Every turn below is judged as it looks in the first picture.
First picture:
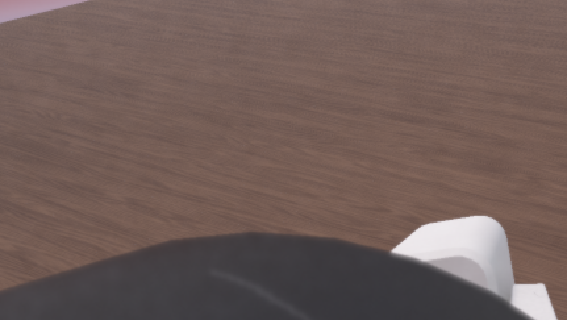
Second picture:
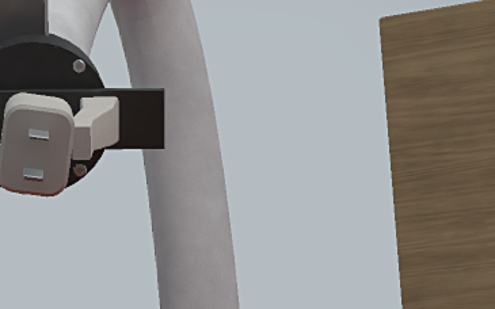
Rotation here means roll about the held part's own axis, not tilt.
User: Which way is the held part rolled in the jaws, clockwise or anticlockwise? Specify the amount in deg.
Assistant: Anticlockwise, 9°
